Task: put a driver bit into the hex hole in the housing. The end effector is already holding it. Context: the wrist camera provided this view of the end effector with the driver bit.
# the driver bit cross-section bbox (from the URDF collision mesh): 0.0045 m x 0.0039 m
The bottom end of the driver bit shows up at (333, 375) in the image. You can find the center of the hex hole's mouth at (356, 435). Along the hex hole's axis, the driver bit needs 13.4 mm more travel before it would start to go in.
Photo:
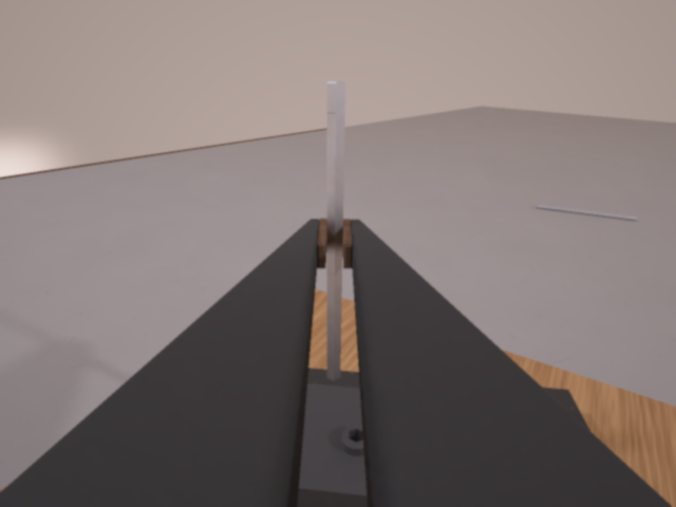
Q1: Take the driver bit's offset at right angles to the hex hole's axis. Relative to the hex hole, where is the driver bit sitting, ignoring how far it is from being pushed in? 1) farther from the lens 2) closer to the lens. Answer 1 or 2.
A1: 1
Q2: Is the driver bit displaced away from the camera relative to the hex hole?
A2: Yes
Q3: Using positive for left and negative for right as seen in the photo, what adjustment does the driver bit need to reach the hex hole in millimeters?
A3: -7 mm
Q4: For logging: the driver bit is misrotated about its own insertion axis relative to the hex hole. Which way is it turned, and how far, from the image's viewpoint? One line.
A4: counterclockwise 7 degrees
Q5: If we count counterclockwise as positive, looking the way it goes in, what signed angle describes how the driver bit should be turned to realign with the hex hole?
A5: -7°
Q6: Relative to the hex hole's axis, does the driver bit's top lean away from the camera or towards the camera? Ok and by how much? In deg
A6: away, 1°
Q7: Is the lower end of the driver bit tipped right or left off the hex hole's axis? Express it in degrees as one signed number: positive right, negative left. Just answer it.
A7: 0
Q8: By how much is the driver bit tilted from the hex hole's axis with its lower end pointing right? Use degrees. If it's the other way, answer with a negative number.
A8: 0
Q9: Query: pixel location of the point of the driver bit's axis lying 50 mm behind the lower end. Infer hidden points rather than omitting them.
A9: (335, 208)
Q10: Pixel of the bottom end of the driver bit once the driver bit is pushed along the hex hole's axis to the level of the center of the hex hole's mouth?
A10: (333, 411)
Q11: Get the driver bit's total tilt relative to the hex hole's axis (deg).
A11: 1°
